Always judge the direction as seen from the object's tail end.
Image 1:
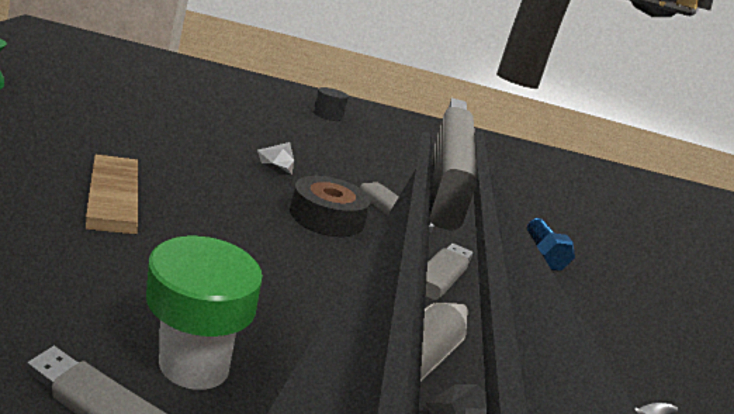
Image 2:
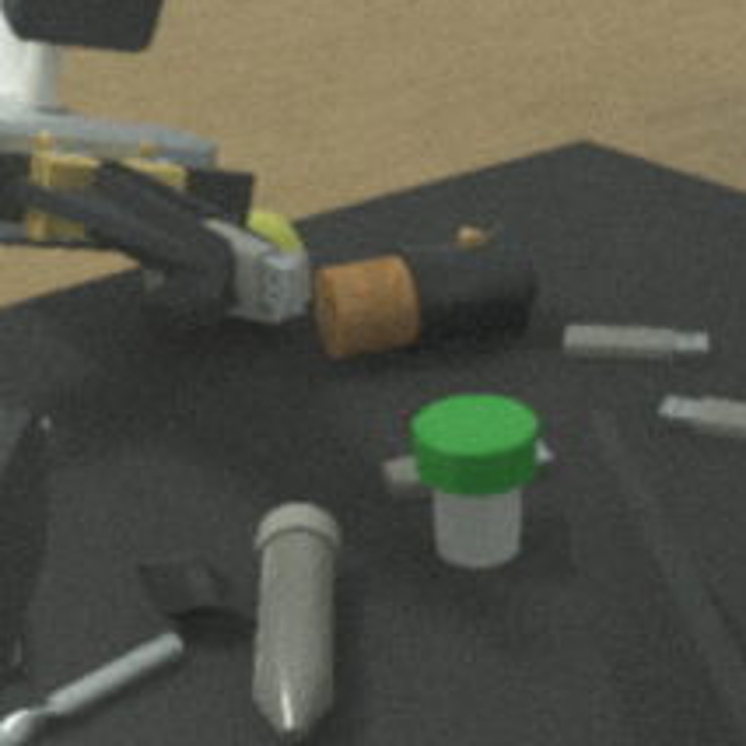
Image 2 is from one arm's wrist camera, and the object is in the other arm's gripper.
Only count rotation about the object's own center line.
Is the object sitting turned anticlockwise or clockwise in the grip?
clockwise
